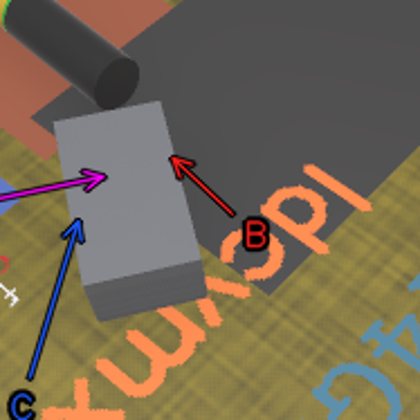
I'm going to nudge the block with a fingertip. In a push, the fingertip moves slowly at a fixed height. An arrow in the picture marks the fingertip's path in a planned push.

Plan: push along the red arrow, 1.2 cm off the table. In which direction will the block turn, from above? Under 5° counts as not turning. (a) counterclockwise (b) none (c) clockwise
a
